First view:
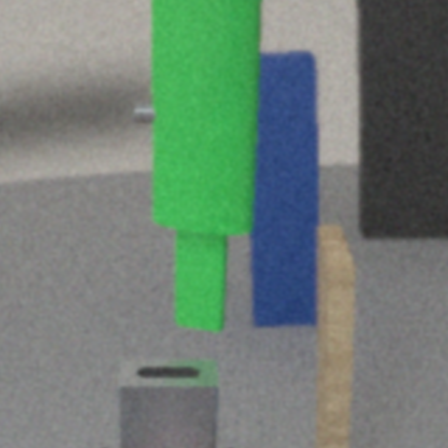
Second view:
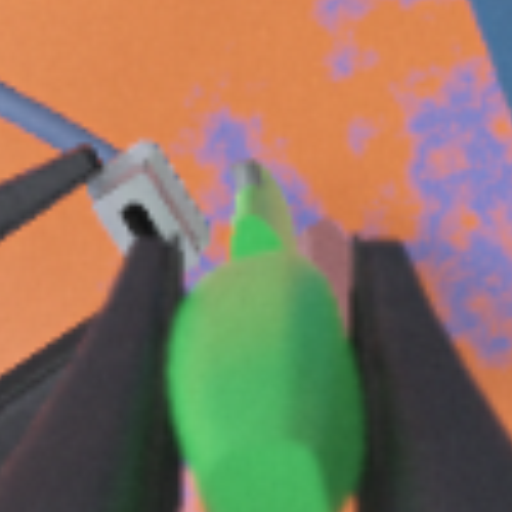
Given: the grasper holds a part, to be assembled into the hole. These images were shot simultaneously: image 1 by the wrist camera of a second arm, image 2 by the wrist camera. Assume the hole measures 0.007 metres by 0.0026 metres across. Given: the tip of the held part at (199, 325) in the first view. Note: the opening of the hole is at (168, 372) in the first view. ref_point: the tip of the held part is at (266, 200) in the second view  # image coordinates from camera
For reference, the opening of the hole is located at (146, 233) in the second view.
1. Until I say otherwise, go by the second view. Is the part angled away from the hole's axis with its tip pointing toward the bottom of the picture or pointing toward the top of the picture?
up
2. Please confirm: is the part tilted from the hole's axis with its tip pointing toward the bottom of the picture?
no
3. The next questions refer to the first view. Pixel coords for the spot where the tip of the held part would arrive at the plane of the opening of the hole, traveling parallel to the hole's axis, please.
(199, 327)
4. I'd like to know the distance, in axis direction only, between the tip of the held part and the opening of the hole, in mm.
0.3
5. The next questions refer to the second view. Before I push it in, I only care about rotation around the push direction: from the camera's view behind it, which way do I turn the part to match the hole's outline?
Counterclockwise
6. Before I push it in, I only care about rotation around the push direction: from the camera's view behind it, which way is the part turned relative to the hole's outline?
Clockwise
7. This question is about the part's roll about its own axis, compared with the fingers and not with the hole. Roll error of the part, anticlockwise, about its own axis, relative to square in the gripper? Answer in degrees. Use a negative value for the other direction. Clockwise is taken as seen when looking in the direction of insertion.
14
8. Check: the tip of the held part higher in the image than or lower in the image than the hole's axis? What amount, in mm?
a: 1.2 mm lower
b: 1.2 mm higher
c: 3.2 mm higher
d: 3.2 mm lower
c
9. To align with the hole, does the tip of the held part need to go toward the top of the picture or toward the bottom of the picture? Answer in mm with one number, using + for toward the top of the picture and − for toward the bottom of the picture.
-3.2
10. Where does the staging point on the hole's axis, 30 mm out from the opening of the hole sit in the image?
(139, 286)
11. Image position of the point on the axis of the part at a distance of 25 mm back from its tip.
(266, 249)
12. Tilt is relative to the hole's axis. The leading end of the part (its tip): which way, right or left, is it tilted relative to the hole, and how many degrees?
Right, 4°
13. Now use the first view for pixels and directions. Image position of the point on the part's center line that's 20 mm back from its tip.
(203, 170)
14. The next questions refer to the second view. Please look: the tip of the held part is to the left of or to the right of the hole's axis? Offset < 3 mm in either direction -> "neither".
right
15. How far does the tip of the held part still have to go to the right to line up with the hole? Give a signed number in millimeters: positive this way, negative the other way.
-12.1
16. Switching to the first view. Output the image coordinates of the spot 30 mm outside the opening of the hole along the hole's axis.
(168, 98)
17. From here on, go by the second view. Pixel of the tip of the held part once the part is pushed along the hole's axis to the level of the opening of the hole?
(266, 200)
